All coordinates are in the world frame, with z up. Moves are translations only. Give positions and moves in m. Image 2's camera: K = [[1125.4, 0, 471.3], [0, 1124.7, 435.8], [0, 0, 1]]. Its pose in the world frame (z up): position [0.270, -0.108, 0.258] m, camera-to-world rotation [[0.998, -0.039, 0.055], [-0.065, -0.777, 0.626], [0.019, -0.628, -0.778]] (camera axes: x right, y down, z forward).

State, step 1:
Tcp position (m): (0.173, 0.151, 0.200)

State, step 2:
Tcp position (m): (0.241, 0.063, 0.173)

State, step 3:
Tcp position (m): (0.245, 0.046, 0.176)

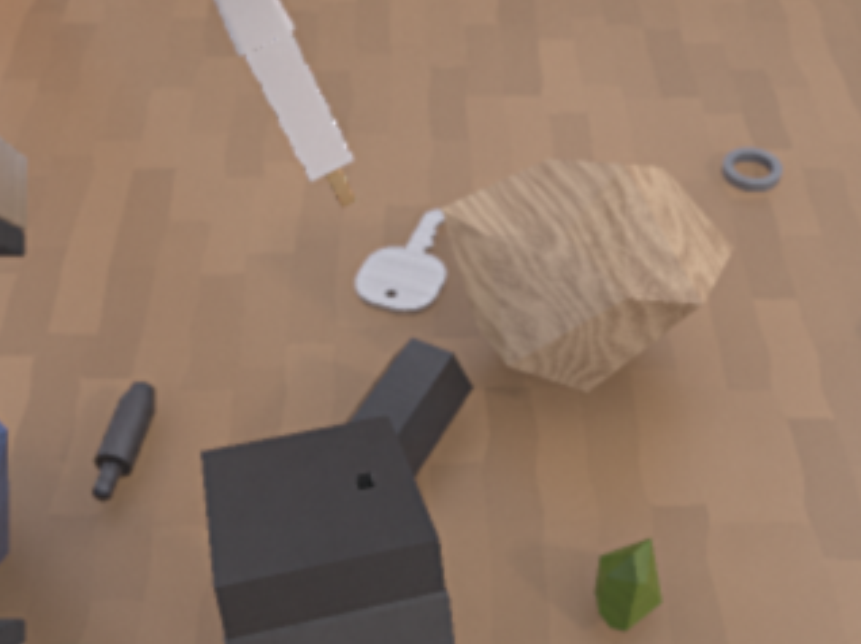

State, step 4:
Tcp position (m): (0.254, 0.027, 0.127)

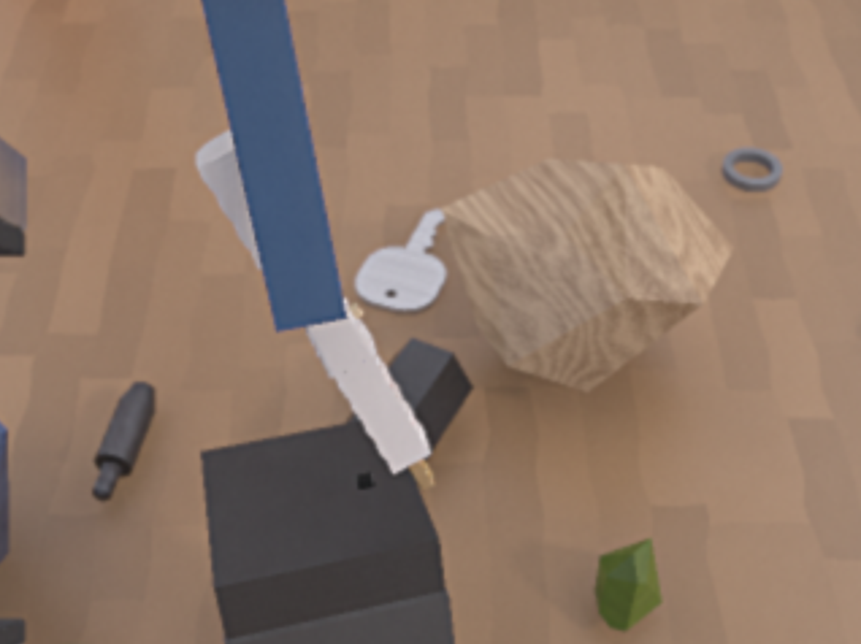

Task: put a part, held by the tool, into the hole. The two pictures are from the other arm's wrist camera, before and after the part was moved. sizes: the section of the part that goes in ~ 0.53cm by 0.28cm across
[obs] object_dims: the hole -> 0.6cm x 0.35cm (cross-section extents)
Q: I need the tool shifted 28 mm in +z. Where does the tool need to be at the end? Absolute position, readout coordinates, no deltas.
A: (0.254, 0.027, 0.155)
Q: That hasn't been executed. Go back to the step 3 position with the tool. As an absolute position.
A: (0.245, 0.046, 0.176)
